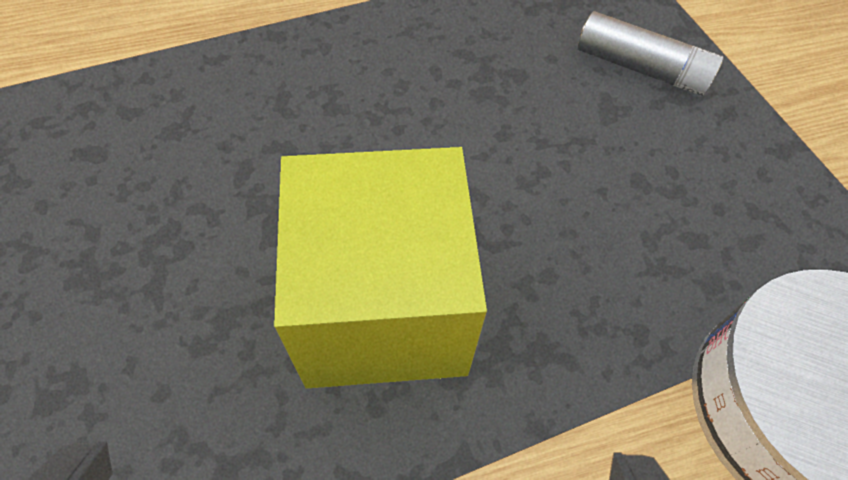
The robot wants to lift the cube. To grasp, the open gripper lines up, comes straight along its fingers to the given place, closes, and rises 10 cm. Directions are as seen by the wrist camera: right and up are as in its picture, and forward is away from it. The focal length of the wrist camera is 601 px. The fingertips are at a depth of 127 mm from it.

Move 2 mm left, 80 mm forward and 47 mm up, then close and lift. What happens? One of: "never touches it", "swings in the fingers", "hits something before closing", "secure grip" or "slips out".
secure grip

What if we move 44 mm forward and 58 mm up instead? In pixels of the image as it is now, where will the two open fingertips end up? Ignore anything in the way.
(192, 195) and (561, 205)
